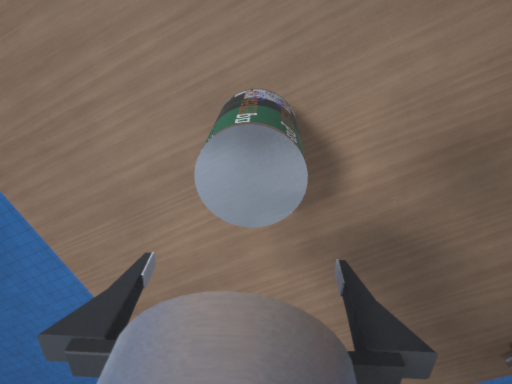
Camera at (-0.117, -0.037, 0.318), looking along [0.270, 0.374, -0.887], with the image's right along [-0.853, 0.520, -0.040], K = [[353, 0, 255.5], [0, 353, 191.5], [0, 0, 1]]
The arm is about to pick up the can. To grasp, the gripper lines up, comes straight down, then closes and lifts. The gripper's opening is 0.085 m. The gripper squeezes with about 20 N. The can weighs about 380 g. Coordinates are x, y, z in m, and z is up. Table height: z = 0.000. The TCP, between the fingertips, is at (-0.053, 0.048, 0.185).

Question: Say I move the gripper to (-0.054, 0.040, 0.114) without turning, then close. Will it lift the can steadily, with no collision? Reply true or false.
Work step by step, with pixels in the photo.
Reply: Open fingertips: (181, 178) and (313, 183)
Their height above the table: 0.114 m
Way in: clear.
Between the pads: nothing. They close 0.004 m short of it.
Answer: false

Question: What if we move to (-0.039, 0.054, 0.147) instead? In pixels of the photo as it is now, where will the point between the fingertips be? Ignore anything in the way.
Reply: (233, 236)

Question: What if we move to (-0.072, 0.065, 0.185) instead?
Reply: (296, 270)
